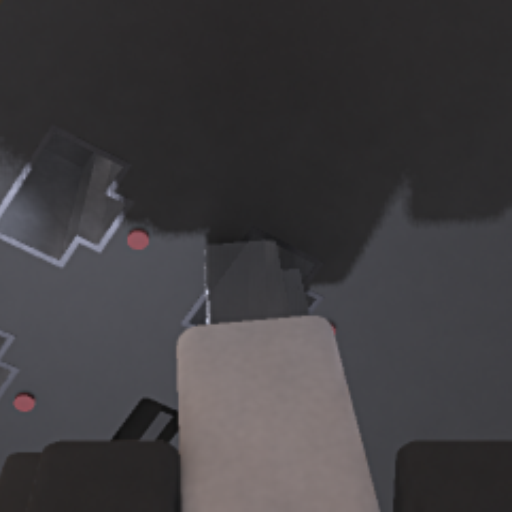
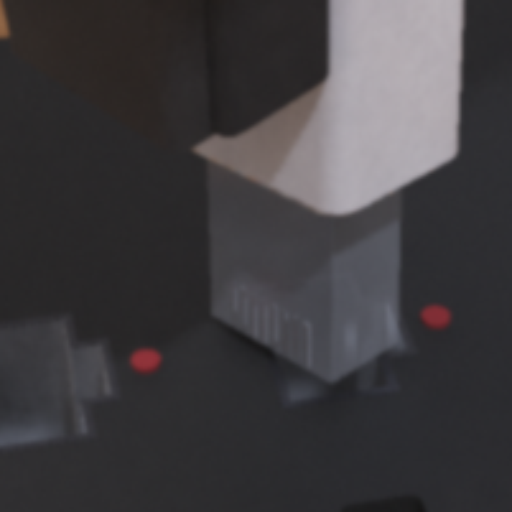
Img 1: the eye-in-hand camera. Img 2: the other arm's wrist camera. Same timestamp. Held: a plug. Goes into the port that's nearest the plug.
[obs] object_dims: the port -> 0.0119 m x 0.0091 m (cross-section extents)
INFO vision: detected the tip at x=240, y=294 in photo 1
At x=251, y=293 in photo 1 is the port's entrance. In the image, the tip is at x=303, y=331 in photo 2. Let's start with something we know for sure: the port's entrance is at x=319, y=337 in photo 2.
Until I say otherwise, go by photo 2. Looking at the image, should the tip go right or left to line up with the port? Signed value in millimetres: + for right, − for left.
+1.1

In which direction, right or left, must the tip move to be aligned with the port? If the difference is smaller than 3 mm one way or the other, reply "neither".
neither

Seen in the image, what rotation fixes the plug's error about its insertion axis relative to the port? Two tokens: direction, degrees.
clockwise 33

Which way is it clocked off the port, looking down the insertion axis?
Counterclockwise

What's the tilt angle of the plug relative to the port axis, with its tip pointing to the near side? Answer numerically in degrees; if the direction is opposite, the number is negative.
+6

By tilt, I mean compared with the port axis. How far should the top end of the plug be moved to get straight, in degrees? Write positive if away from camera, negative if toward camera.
-6°
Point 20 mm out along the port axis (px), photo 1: x=254, y=473
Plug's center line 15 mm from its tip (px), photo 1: x=256, y=411
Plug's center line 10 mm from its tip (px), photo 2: x=302, y=208
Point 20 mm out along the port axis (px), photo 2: x=318, y=101
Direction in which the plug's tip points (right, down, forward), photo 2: [0.04, 0.88, 0.47]
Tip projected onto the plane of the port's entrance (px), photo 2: x=303, y=340
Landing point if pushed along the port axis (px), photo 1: x=240, y=288

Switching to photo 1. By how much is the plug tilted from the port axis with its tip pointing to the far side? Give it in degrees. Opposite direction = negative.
+4
